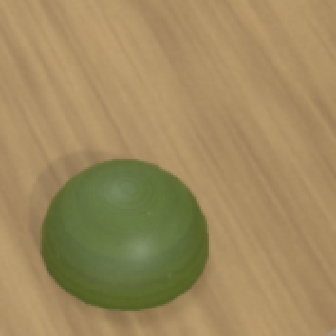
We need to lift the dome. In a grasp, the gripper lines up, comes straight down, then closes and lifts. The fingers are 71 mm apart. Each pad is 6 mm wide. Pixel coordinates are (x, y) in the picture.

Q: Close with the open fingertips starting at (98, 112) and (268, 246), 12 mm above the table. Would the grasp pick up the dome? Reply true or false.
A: false
